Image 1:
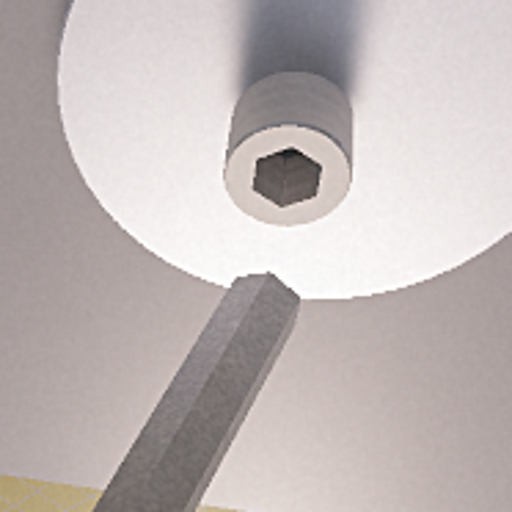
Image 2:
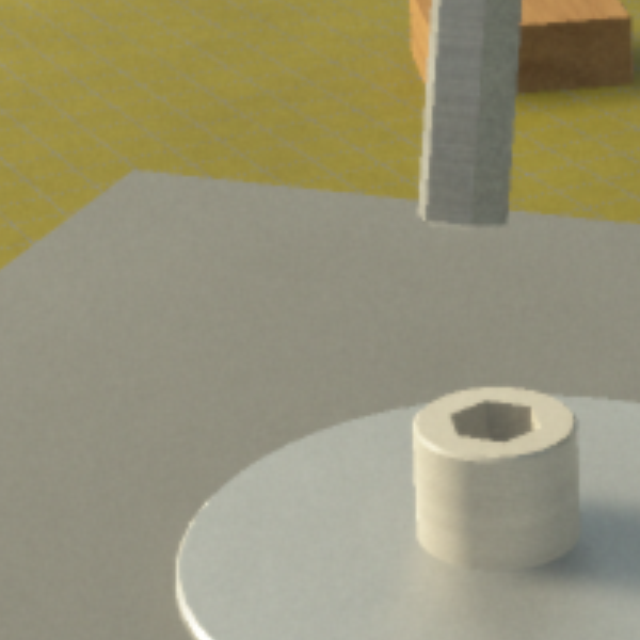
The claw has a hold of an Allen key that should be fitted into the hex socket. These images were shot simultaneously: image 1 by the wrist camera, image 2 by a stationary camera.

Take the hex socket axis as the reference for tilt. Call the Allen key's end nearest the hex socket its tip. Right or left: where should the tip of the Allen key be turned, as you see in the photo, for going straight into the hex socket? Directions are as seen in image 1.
left
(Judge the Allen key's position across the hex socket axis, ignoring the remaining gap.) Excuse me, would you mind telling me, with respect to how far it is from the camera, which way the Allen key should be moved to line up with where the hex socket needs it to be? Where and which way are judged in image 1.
Nearer the camera
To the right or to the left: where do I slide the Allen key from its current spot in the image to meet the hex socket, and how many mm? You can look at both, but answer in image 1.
To the right, 1 mm
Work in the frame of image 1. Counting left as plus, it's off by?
1 mm
